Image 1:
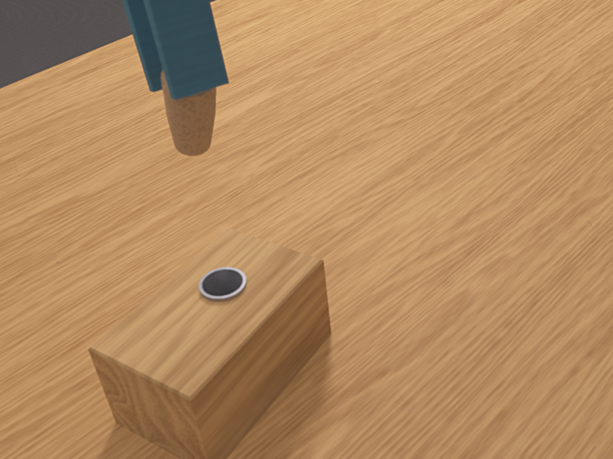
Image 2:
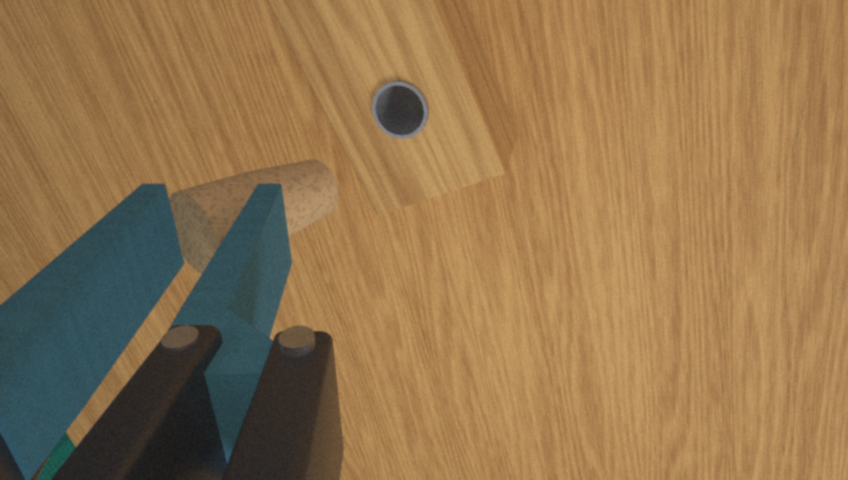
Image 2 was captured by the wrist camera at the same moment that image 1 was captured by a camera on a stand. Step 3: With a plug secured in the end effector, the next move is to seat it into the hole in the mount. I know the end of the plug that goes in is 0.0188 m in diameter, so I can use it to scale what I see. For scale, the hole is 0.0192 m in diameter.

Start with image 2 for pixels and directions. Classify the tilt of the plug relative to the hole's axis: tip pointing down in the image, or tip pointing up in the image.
down

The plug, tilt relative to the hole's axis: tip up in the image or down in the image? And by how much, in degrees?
1.7° down

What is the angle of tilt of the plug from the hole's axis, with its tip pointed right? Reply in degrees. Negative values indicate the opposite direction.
23.6
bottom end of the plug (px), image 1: [192, 141]
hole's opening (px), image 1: [222, 282]
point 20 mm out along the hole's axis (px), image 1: [215, 248]
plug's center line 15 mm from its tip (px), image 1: [191, 116]
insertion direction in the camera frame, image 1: [0.09, 0.80, 0.59]
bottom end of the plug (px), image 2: [318, 186]
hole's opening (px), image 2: [399, 110]
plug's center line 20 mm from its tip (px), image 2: [256, 210]
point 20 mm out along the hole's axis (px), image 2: [383, 126]
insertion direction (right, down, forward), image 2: [0.25, -0.46, 0.85]
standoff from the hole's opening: 74.8 mm
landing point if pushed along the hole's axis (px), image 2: [399, 111]
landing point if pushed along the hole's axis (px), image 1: [222, 282]
